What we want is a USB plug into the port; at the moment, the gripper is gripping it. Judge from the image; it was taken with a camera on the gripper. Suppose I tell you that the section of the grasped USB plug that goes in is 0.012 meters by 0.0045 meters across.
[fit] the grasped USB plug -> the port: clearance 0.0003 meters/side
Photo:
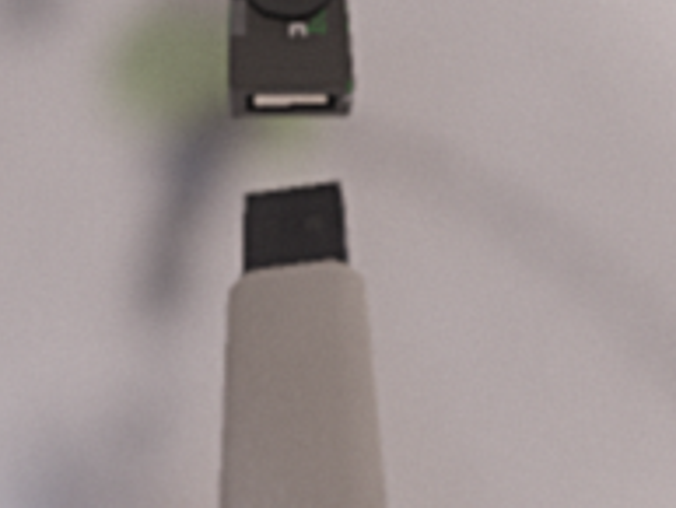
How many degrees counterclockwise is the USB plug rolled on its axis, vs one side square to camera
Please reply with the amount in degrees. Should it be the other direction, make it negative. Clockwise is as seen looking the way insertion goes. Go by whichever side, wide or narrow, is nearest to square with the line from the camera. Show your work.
Across its tip, its midline runs from (246, 204) to (343, 191)
Square to the camera, that would run from (245, 199) to (343, 197)
So it's rolled about 9° counterclockwise
=> 9
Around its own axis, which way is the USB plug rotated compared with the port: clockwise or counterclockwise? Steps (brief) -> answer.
Across its tip, its midline runs from (246, 204) to (343, 191)
Matched to the port, that would run from (245, 198) to (343, 198)
So it's rolled about 11° counterclockwise
=> counterclockwise
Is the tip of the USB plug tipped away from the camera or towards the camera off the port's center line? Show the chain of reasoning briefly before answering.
If it were straight, the USB plug would be seen about 70° from end-on
It's seen about 49° from end-on
Its back end leans 70 - 49 = 21° towards the camera, so its tip points away from the camera
=> away
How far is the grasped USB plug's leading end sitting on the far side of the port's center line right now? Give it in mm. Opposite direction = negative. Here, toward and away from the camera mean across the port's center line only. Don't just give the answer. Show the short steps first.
Tip at (294, 198), port at (291, 103)
Gap along the axis ≈ 14.3 mm
Pushed straight in, it lands at (290, 83)
Its miss has a component of 19.7 px towards the camera
Scale that way ≈ 3.42 px/mm
Offset = 19.7 / 3.42 = 5.8 mm
=> -5.8
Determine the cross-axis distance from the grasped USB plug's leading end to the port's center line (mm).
5.8 mm
